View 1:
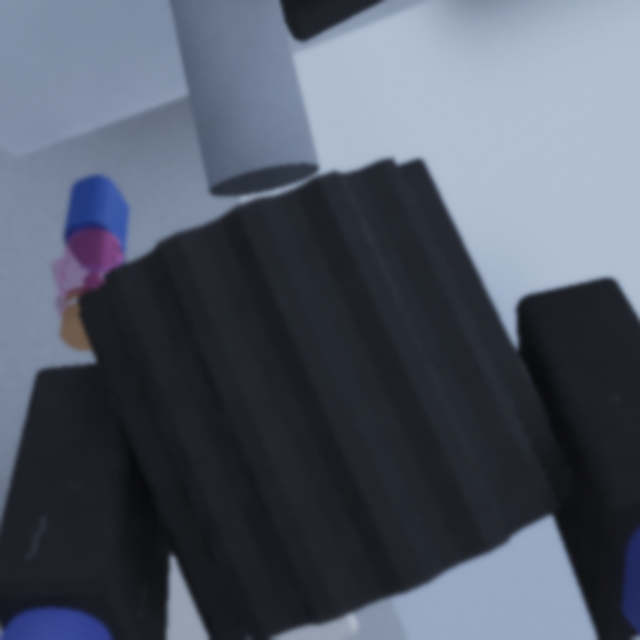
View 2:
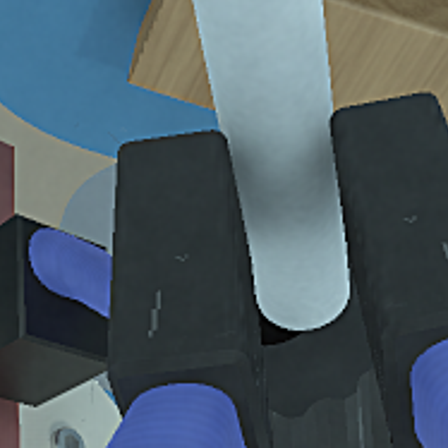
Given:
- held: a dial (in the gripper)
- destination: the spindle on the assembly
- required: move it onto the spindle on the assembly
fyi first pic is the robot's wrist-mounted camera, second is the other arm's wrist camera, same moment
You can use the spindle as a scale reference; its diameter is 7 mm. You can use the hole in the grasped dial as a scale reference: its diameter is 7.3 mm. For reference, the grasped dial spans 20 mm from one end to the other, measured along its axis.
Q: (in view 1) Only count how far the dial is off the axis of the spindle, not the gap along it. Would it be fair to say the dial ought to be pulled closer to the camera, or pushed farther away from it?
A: pushed
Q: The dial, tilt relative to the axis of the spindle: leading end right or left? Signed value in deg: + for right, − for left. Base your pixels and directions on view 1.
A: -10
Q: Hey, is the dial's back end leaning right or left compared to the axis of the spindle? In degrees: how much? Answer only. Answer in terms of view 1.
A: Right, 10°
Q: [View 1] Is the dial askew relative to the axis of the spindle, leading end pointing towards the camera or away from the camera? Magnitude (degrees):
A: Away, 2°
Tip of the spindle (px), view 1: (264, 180)
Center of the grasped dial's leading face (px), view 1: (255, 244)
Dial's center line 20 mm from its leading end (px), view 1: (394, 561)
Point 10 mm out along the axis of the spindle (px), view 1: (301, 338)
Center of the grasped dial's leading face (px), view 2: (267, 310)
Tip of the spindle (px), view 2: (302, 291)
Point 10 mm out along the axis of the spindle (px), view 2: (312, 350)
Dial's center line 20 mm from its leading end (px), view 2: (288, 443)
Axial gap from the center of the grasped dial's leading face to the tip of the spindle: 4.2 mm
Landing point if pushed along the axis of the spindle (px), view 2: (262, 284)
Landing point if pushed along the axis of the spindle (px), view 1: (239, 175)
